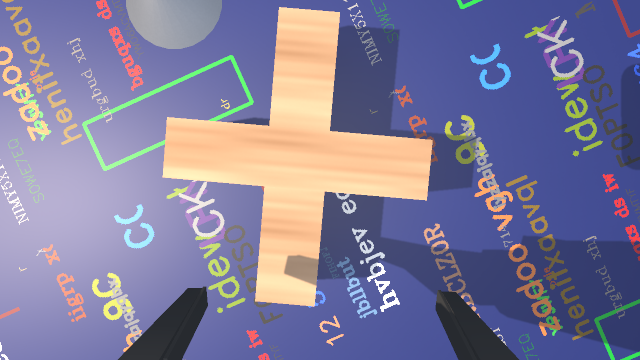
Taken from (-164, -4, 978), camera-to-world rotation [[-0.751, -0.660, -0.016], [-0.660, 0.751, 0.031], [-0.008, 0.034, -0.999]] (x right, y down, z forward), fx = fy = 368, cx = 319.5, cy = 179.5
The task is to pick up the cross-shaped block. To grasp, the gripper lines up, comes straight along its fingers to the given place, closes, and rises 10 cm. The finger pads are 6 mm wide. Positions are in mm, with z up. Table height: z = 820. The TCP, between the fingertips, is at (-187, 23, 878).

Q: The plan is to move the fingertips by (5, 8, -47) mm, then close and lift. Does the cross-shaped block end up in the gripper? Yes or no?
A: Yes

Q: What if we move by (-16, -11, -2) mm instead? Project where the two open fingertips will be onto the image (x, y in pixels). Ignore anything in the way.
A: (279, 302) and (505, 306)
